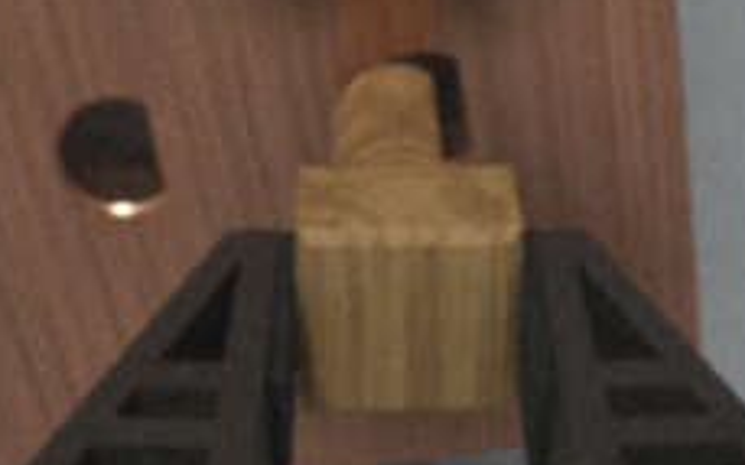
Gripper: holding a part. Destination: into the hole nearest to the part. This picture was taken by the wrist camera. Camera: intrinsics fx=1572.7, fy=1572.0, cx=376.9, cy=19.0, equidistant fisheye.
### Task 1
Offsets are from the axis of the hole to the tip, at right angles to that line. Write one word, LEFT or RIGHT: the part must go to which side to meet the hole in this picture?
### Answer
RIGHT
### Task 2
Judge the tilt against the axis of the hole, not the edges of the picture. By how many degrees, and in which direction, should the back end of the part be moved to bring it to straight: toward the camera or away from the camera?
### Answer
4°, away from the camera
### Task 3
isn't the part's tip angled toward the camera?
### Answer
no
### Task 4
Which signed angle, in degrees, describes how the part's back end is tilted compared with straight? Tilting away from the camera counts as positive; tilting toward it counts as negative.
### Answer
-4°
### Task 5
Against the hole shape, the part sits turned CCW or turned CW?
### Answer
CW
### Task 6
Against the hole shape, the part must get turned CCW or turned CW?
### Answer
CCW
